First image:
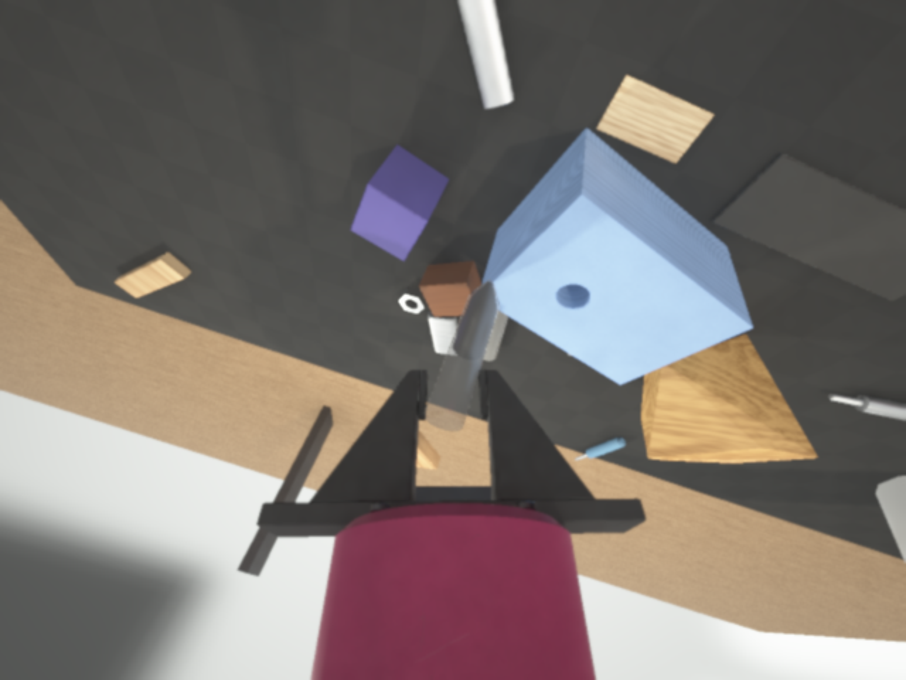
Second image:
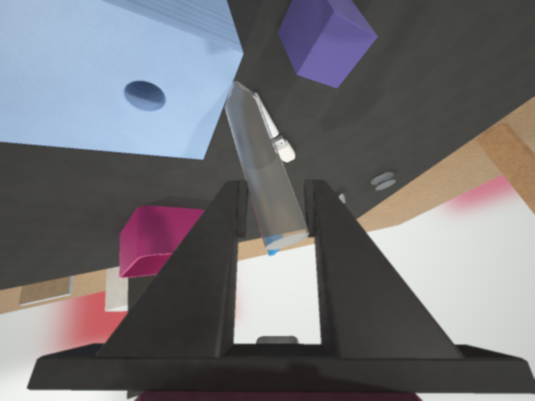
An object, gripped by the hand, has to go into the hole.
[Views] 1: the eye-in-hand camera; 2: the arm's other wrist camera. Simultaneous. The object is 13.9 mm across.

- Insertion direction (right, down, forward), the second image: [-0.25, -0.88, 0.39]
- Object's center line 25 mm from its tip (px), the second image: [250, 129]
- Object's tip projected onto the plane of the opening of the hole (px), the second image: [234, 83]
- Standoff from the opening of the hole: 1.2 mm
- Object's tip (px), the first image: [490, 282]
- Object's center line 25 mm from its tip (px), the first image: [476, 323]
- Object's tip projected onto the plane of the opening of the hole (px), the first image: [490, 281]
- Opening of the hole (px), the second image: [145, 97]
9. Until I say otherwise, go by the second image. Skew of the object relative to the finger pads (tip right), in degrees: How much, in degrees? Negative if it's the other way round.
-17
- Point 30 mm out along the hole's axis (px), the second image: [148, 158]
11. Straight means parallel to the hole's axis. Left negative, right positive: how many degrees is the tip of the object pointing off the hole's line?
-2°
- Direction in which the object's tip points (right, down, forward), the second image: [-0.29, -0.87, 0.39]
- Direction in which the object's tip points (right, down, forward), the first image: [0.27, -0.75, 0.60]
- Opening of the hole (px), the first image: [572, 297]
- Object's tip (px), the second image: [235, 84]
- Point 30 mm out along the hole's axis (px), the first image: [568, 351]
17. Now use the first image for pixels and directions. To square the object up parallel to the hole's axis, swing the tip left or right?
Left
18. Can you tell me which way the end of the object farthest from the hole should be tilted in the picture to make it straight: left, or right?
Right
